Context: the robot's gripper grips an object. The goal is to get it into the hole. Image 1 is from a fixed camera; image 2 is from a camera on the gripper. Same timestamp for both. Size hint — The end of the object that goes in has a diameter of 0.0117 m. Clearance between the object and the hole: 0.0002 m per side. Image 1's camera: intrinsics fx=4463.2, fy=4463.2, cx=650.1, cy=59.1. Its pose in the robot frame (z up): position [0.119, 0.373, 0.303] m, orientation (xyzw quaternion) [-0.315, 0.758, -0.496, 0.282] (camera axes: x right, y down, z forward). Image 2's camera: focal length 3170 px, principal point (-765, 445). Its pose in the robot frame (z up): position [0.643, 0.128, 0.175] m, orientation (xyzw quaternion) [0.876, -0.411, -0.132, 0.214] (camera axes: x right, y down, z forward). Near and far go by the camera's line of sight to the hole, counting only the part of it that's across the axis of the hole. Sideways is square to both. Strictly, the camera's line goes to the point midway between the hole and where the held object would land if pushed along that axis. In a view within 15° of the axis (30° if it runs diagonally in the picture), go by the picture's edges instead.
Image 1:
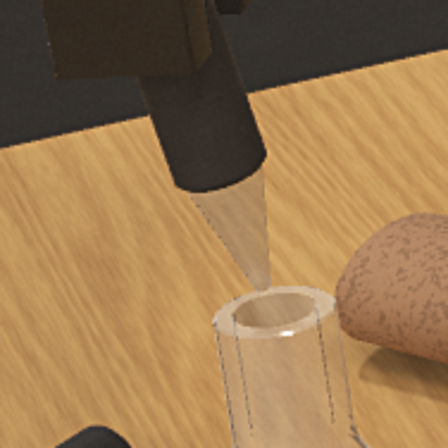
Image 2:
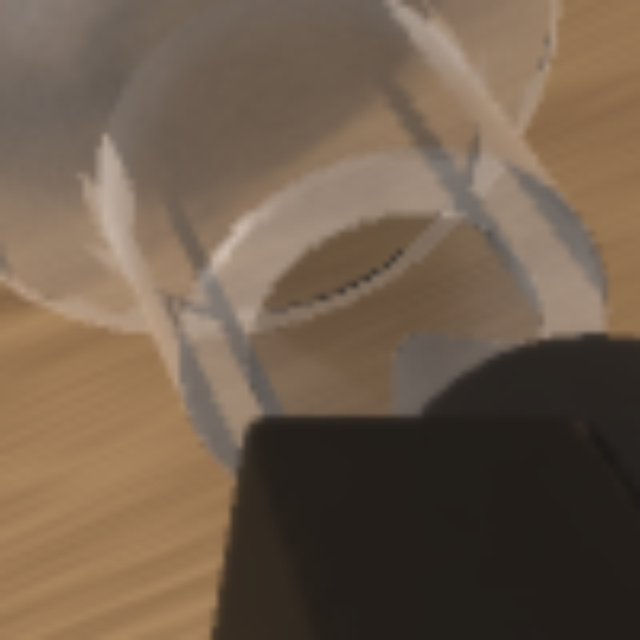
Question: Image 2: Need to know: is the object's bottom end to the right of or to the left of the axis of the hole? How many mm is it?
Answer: Right, 0.7 mm

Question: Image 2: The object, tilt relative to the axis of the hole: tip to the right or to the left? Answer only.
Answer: Left

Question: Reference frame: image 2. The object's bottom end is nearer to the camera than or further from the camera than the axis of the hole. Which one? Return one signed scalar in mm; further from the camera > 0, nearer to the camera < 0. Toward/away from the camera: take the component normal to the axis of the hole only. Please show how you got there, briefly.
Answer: Image 2: tip at (423, 358), hole at (394, 343)
Image 1: tip at (263, 288), hole at (274, 310)
Let g be the gap along the axis, d the offset away from image 2's camera, and s the offset to the right in image 2
s ≈ 0.7 mm
In image 2 it looks 1.1 mm out along the axis: 0.52 g + 0.85 d = 1.1
In image 1 it looks 3.4 mm out along the axis: 0.92 g + 0.11 d + 0.37 s = 3.4
Solving: g = 3.5 mm, d = -0.9 mm
Final answer: -0.9

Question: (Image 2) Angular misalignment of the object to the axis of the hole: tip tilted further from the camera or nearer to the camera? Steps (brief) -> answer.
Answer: If it were straight, the object would be seen about 32° from end-on
It's seen about 23° from end-on
Its tail end leans 32 - 23 = 9° nearer to the camera, so its tip points further from the camera
Final answer: Further
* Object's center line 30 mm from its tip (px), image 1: (196, 101)
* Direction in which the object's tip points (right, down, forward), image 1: [0.29, 0.90, 0.33]
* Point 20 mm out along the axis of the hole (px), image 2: (536, 589)
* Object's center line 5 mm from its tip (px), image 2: (457, 395)
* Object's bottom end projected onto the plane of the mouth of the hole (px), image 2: (401, 320)
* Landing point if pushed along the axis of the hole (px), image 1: (267, 310)
